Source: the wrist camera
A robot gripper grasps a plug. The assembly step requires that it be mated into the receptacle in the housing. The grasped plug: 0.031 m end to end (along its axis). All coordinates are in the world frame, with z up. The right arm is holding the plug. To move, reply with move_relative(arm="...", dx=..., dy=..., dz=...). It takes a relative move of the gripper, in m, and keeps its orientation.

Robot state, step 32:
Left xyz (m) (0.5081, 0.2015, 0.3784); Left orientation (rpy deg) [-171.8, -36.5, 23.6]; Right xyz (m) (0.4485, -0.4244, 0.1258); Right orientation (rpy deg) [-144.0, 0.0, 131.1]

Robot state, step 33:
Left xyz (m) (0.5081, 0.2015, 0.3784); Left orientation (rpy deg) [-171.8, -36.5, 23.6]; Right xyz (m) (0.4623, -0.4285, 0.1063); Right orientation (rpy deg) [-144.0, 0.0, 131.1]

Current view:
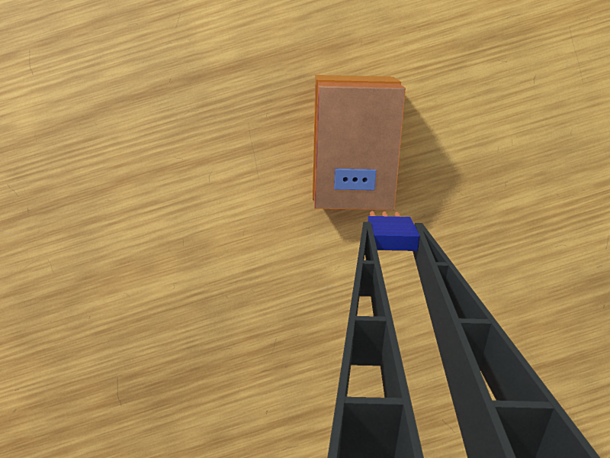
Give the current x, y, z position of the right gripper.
(0.4623, -0.4285, 0.1063)
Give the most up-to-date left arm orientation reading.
[-171.8, -36.5, 23.6]
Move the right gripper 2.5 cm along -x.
move_relative(arm="right", dx=-0.0250, dy=0.0000, dz=0.0000)
